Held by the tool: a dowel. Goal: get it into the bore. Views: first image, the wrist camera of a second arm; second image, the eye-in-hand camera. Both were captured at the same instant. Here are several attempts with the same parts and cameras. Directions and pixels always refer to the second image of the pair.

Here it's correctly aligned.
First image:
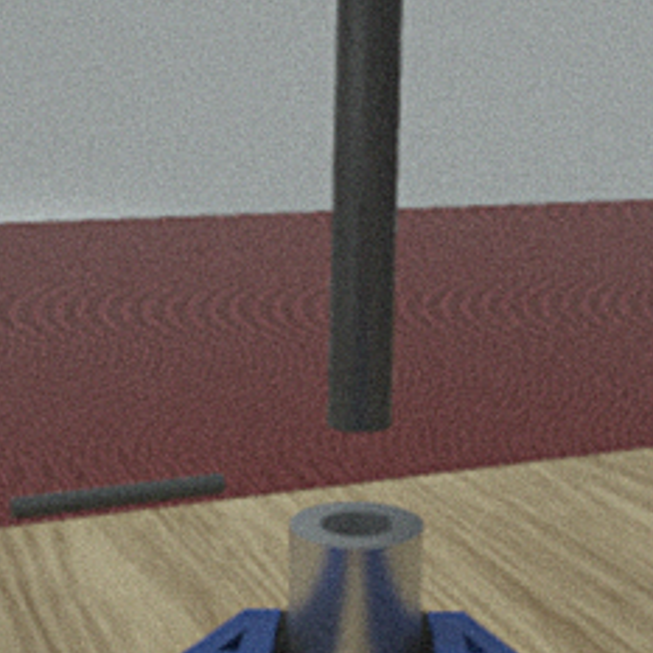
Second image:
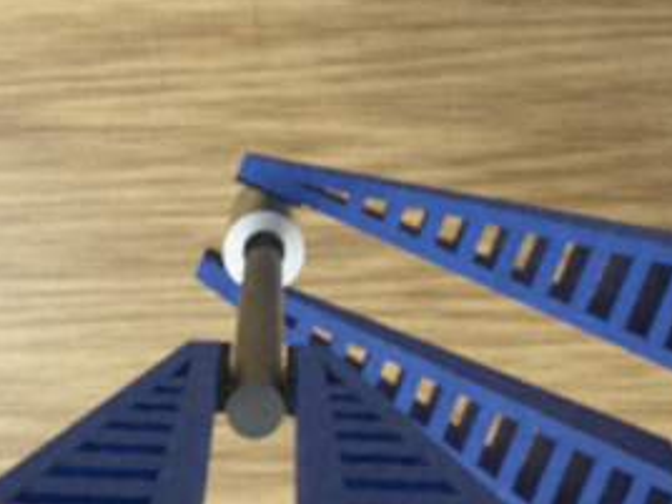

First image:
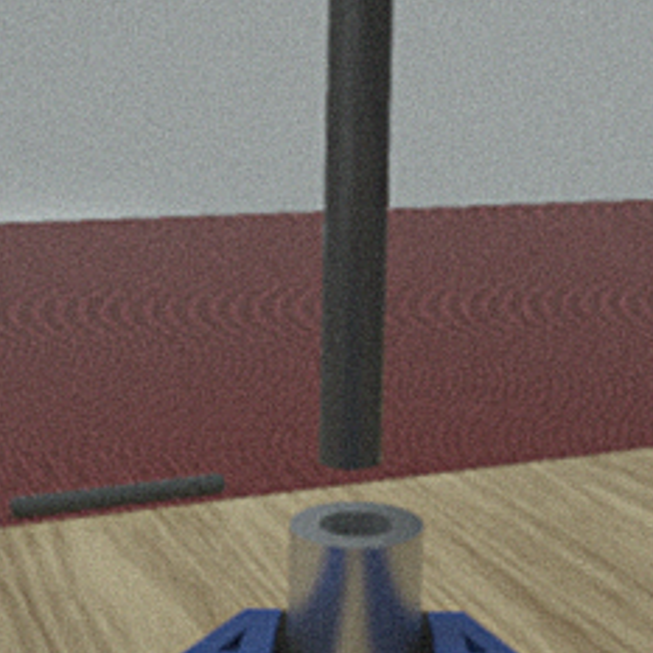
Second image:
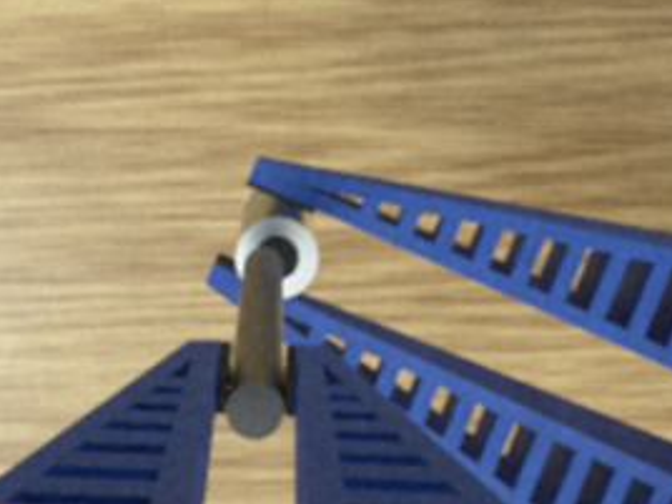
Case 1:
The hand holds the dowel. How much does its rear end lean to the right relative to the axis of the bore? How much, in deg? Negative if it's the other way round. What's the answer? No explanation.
0.0
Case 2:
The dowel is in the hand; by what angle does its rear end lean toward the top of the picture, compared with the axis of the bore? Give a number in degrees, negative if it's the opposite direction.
0.0
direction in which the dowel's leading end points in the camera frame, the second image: [-0.03, -0.03, 1.00]

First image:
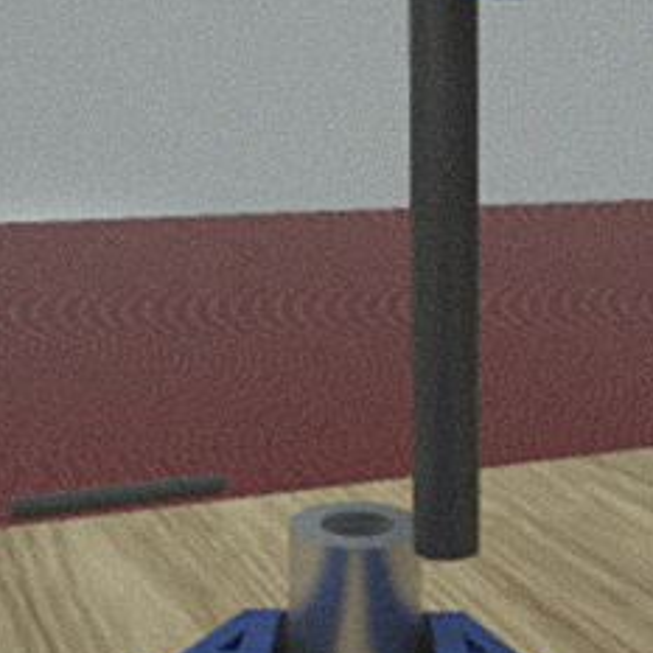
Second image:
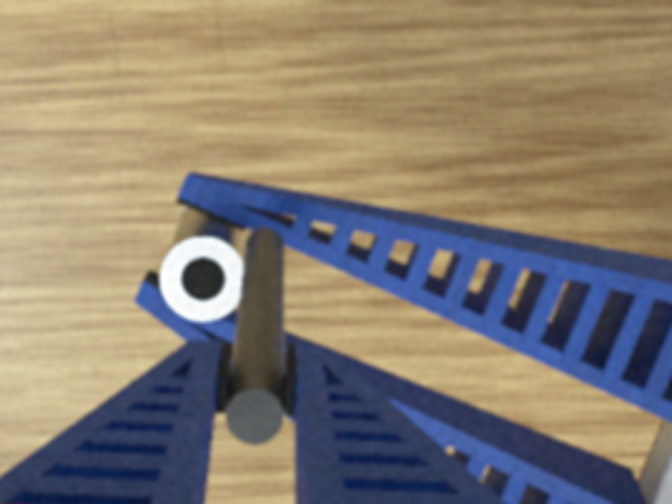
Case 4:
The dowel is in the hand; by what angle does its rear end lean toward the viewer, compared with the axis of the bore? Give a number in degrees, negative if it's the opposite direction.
-2.2
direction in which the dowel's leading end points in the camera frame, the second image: [-0.03, -0.09, 1.00]

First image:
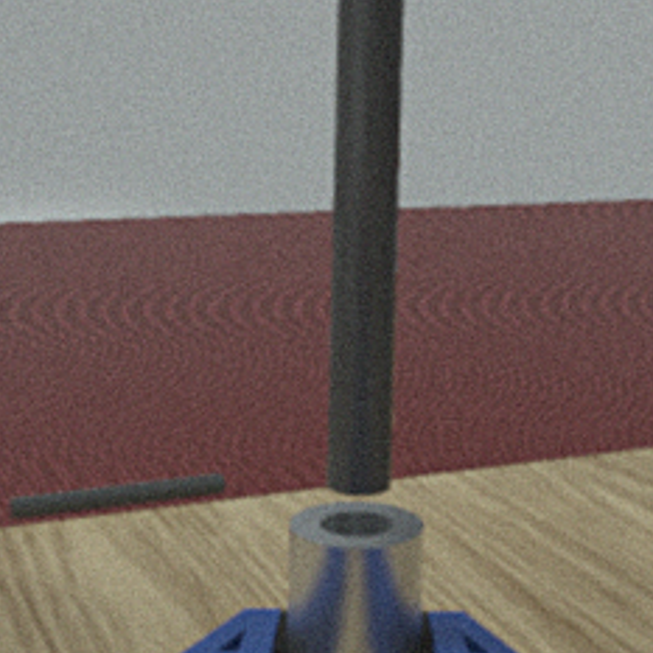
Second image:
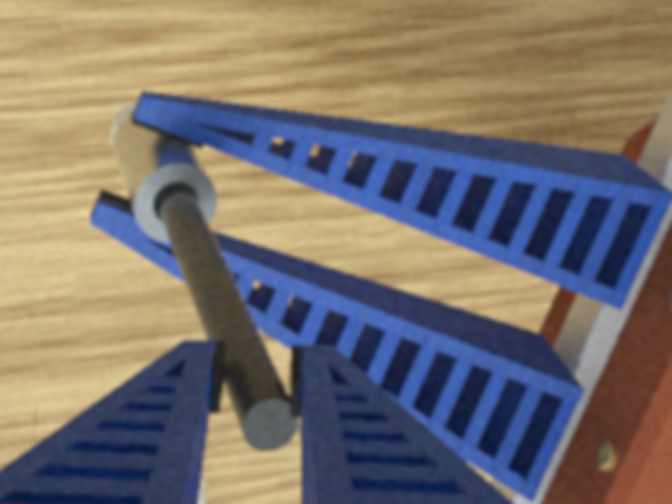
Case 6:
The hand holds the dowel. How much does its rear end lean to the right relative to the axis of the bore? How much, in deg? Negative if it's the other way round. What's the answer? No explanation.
0.0
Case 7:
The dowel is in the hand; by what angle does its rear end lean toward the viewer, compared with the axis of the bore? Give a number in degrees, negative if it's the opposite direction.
0.0
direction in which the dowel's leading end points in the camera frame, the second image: [-0.26, -0.20, 0.94]
